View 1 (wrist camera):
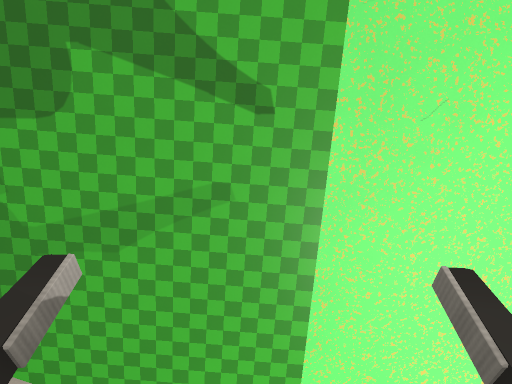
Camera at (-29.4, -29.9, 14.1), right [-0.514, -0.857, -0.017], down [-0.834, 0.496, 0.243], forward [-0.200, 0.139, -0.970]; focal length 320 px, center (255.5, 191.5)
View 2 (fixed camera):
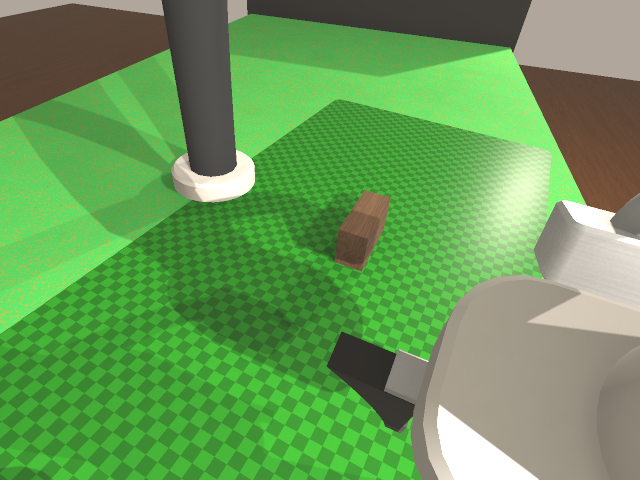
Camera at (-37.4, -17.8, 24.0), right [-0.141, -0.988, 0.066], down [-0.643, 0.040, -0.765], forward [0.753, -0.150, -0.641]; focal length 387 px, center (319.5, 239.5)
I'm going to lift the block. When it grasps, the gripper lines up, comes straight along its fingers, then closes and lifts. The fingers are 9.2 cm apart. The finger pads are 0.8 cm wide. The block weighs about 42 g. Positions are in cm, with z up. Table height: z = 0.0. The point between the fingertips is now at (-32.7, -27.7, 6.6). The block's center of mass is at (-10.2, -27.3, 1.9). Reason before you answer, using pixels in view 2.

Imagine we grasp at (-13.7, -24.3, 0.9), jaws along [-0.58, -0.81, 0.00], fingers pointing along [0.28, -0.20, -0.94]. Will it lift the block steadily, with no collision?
Open fingertips: (291, 245) and (386, 284)
Their height above the table: 0.9 cm
Way in: clear.
Between the pads: nothing. They close 0.7 cm to the side of it.
Answer: No.
